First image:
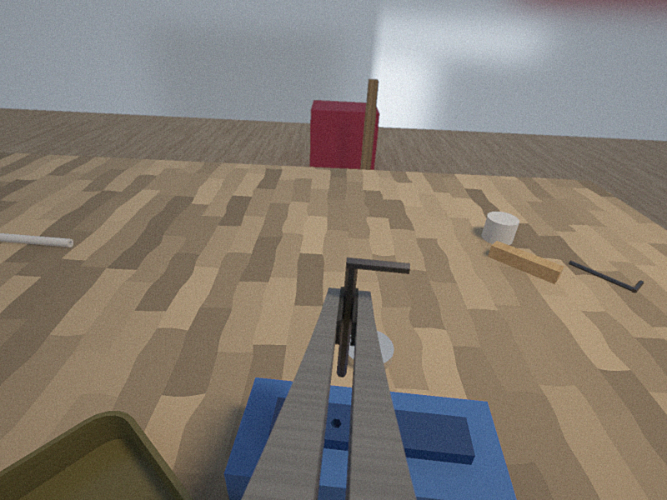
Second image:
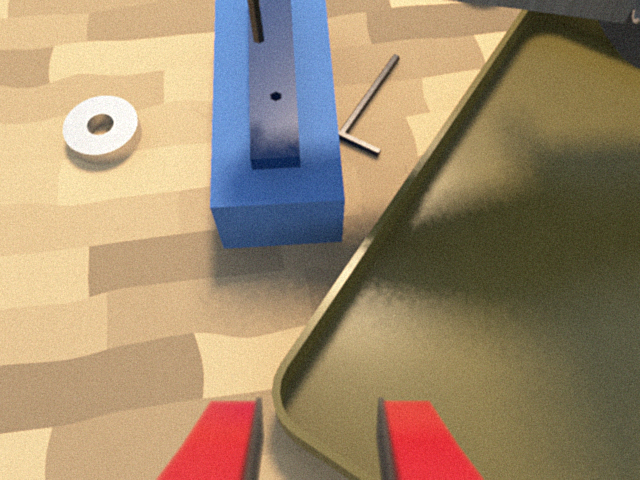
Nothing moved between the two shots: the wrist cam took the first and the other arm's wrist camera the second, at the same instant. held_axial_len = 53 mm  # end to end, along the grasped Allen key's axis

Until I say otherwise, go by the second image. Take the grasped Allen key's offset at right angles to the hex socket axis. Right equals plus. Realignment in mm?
3.4 mm
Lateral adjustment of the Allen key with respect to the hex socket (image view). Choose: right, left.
Right
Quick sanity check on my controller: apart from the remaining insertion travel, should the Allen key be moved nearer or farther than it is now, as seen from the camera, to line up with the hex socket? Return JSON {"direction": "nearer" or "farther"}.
{"direction": "nearer"}
